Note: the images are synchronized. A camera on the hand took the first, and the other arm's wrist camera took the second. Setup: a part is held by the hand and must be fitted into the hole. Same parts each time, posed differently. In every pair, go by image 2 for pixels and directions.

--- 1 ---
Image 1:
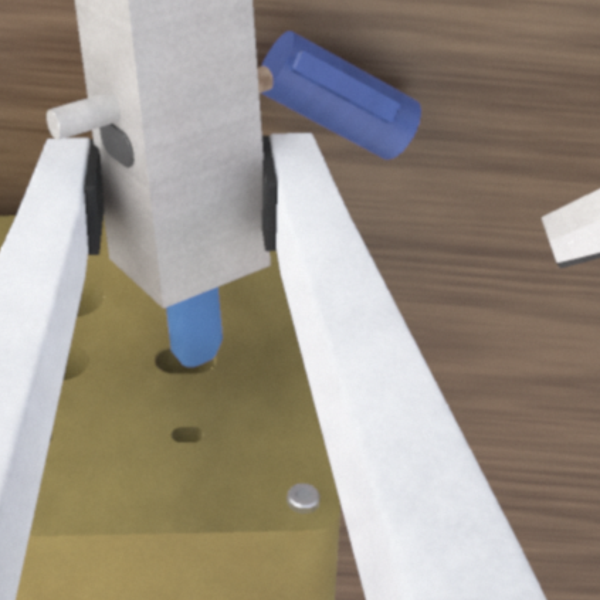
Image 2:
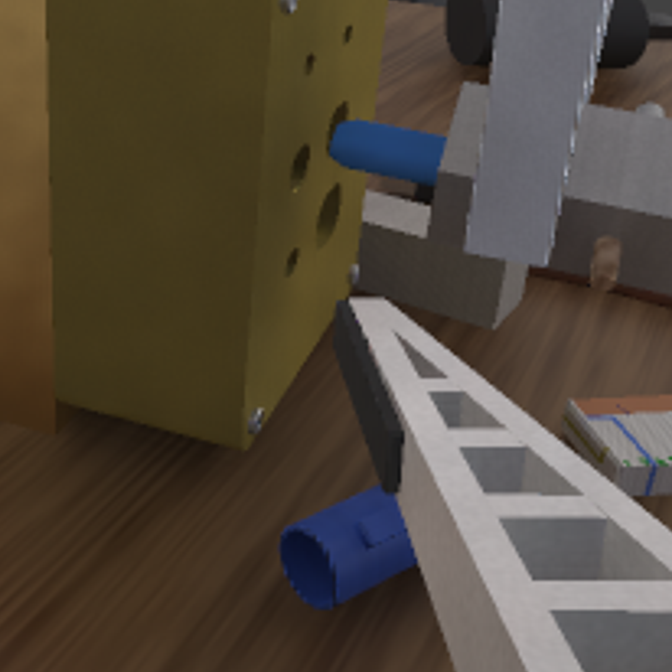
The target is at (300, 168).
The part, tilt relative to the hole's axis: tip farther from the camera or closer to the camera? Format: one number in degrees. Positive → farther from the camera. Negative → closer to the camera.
-5
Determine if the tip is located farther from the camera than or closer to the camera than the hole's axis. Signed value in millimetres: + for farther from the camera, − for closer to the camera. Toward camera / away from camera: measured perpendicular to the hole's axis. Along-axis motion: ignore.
-4.3
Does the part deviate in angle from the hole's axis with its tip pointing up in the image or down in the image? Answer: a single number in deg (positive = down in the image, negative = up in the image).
-2
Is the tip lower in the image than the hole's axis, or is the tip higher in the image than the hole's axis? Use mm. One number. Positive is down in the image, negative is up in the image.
-5.7
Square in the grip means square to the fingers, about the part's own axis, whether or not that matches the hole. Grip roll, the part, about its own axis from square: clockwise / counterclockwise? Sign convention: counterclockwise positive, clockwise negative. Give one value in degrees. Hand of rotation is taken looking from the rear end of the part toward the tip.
30
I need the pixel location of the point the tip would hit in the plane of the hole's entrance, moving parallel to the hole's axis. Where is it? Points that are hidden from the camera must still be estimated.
(299, 134)
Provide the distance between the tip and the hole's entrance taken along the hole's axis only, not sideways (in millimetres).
6.1 mm

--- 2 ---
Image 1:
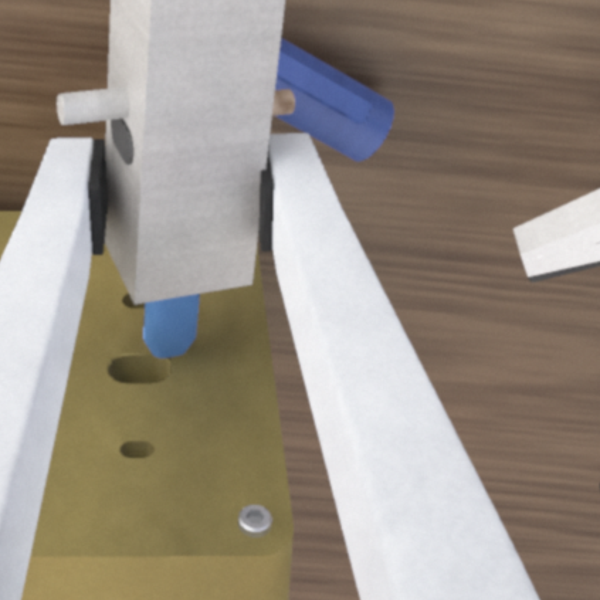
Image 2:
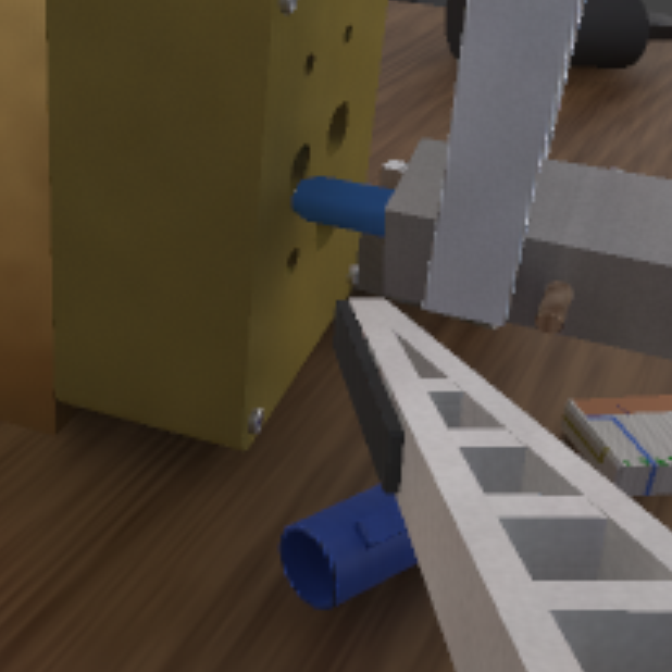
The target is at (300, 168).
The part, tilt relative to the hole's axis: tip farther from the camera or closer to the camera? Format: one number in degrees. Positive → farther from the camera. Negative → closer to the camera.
3
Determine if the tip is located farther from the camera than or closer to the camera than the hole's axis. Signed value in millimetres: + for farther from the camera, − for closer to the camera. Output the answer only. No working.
-3.5
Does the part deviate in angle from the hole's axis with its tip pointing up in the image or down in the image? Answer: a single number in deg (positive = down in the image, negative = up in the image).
-1
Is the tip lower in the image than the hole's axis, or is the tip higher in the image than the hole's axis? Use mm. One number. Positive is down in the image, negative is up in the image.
4.7
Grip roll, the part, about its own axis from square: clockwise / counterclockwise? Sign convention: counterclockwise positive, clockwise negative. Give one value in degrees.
19
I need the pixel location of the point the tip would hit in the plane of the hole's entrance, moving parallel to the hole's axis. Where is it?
(290, 193)
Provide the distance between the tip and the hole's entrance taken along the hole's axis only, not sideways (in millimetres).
1.4 mm

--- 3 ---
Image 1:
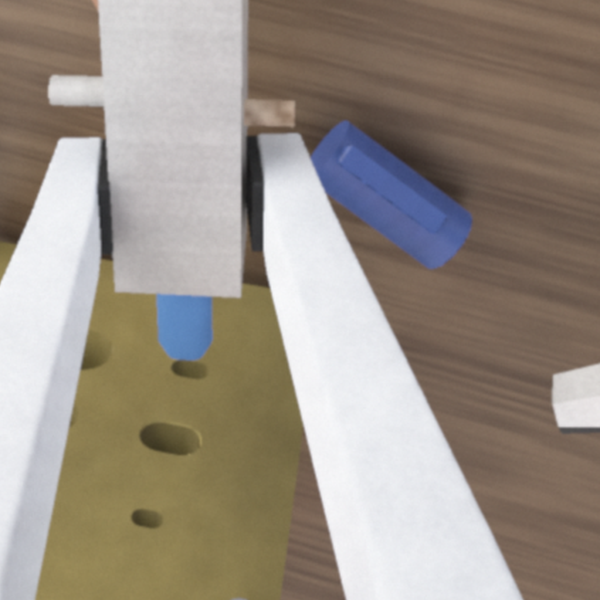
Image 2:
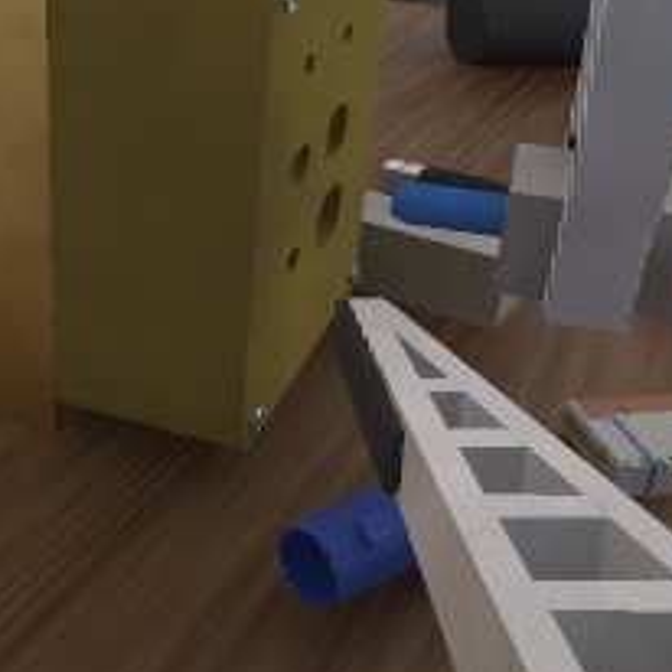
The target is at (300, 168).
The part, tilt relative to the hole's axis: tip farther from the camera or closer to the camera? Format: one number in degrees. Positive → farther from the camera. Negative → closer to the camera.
-5
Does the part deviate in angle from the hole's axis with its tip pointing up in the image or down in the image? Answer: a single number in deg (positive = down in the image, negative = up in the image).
2
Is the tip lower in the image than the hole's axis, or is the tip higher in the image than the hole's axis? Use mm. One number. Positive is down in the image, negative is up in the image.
2.8
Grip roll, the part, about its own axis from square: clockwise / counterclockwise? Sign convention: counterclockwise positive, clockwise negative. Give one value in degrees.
-7
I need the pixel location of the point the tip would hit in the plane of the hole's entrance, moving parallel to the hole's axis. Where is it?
(297, 183)
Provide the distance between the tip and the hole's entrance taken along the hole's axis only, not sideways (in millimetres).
17.2 mm

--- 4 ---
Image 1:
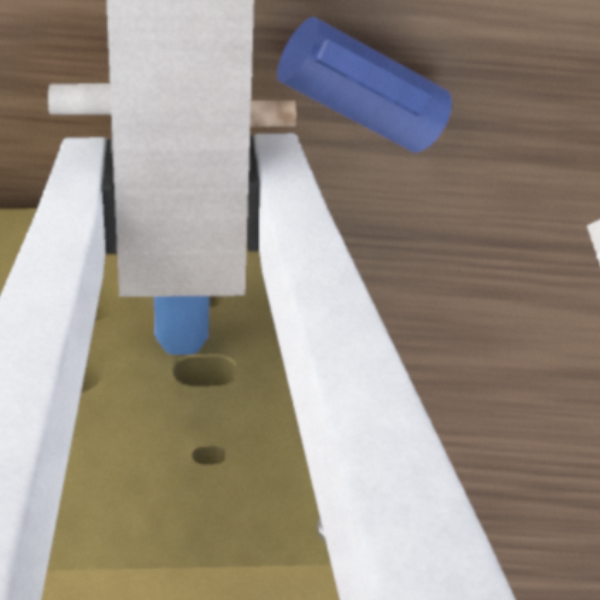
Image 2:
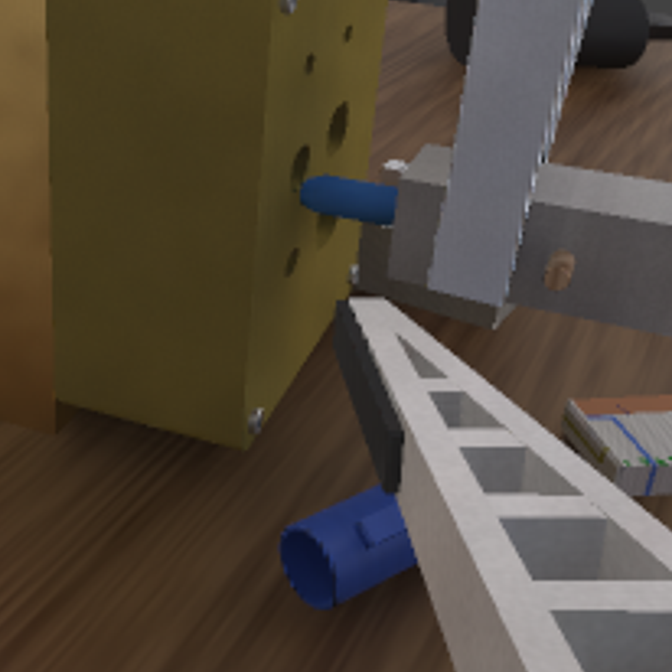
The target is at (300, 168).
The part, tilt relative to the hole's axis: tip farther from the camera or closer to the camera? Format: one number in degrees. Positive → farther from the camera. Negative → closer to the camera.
1
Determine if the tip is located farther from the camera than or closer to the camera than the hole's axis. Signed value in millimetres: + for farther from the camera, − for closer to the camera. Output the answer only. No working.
5.6
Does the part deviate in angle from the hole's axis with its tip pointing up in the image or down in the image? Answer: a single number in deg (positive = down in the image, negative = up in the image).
0
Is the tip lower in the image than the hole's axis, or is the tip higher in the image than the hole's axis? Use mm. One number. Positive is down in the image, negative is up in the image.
3.9
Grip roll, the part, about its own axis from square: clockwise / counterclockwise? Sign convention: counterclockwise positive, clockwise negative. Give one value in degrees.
0
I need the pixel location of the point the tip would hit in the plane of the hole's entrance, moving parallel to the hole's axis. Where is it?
(304, 190)
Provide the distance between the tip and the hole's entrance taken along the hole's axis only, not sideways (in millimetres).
0.2 mm

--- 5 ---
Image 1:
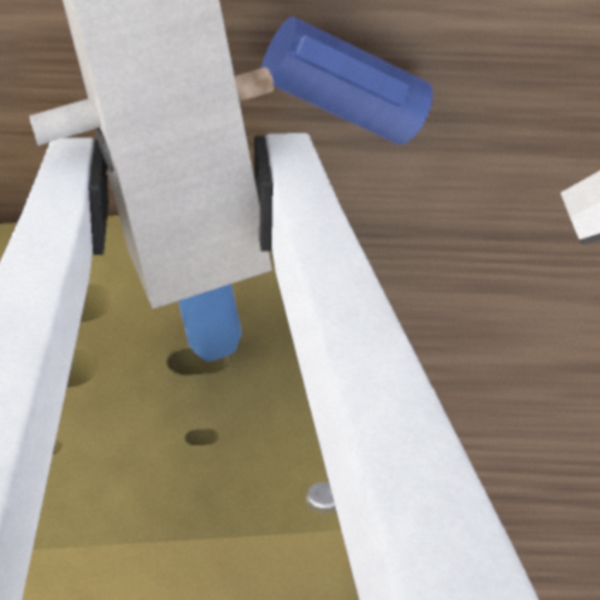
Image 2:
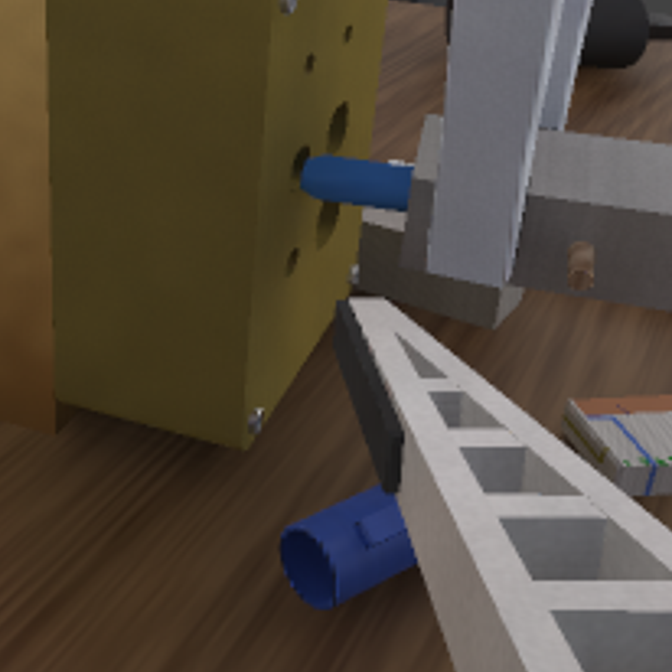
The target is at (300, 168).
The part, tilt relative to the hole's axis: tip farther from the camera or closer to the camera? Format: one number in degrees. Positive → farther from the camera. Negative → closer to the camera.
-7
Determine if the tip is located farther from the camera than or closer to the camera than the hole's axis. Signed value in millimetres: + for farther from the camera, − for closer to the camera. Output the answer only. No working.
-3.3
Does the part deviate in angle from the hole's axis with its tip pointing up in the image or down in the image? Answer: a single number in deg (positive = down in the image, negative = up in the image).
2
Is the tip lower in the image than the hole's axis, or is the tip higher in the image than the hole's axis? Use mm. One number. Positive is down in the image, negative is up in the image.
1.0
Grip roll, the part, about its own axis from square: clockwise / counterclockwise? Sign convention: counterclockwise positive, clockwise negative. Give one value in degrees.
14
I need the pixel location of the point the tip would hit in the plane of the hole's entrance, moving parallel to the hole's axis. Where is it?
(294, 172)
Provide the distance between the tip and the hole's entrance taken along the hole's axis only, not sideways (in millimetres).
1.8 mm
